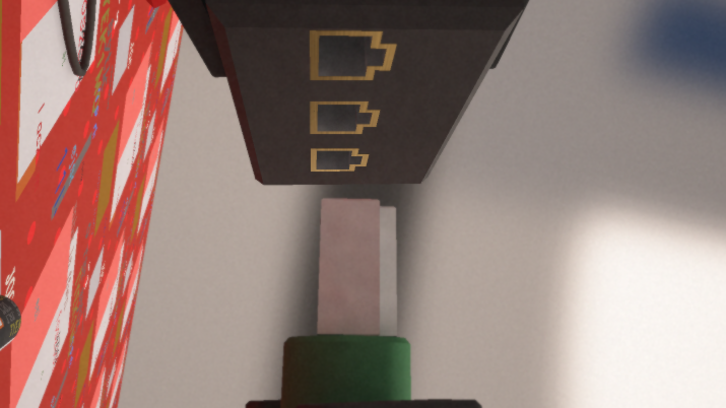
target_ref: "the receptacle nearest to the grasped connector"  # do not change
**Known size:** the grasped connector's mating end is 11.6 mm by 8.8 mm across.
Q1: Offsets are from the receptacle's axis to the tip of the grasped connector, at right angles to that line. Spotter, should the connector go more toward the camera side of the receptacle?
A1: No
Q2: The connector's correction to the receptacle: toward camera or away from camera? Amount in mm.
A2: Away from camera, 2.0 mm.
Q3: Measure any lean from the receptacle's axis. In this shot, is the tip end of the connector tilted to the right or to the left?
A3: It's tilted to the right.
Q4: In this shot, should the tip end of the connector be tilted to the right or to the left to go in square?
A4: It should be tilted to the left.
